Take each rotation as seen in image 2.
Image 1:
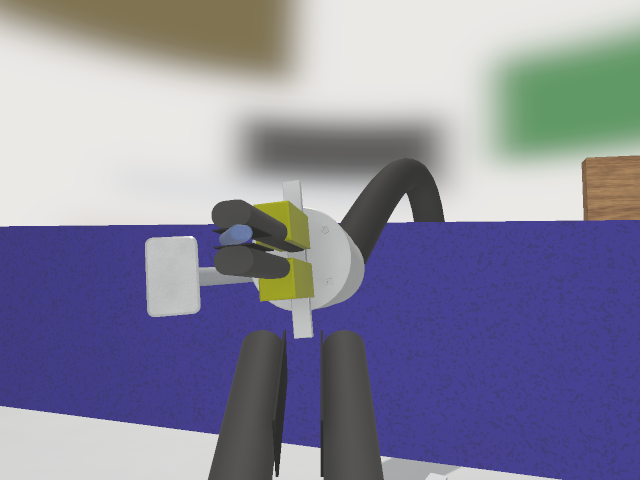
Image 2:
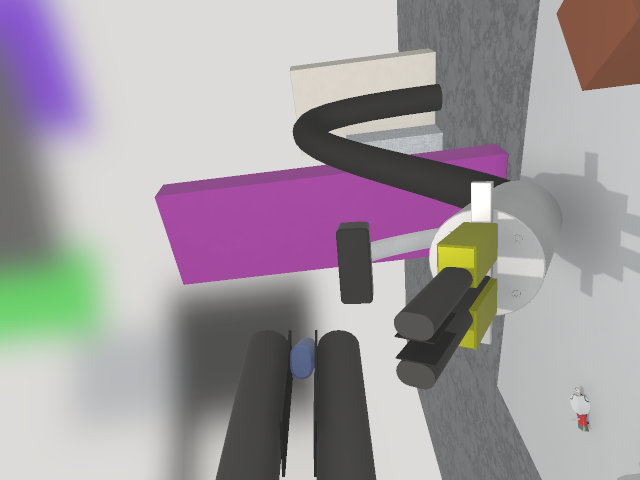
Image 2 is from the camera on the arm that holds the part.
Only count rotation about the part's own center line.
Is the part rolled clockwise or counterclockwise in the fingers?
counterclockwise
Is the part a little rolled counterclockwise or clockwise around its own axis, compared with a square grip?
counterclockwise
